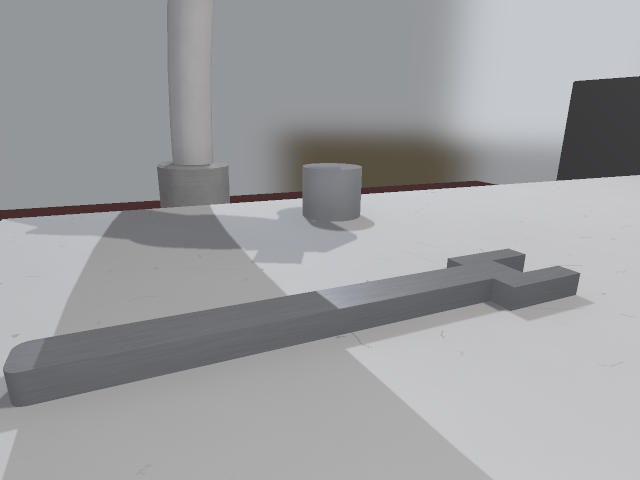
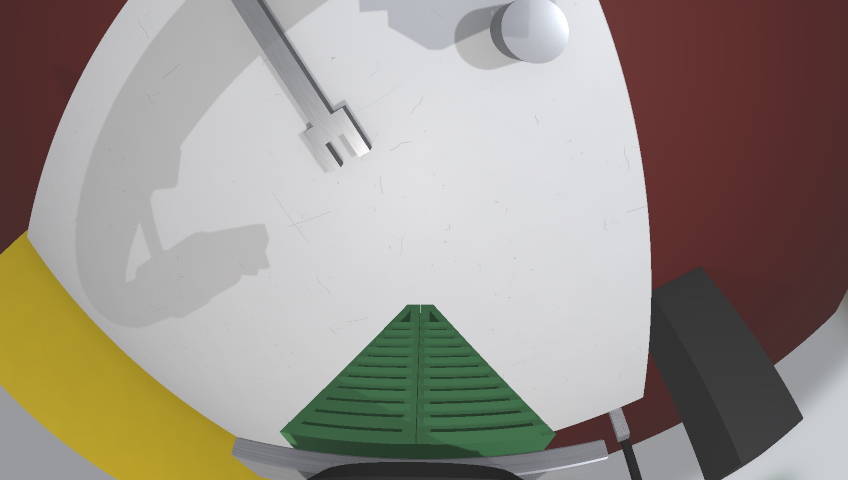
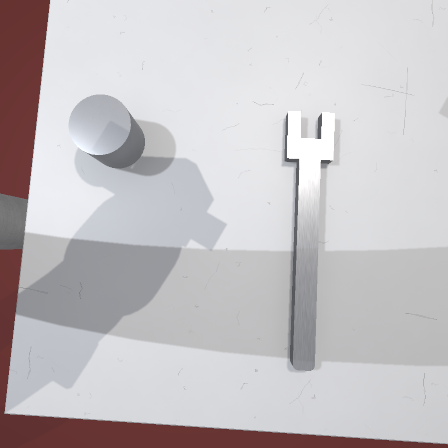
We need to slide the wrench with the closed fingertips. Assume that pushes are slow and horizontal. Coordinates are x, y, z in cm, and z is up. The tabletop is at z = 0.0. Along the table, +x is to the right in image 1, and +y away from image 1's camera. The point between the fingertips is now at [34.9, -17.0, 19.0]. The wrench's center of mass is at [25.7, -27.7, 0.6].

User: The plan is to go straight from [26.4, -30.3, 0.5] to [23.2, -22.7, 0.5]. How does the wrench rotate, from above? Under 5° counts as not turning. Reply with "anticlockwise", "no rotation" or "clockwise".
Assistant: clockwise
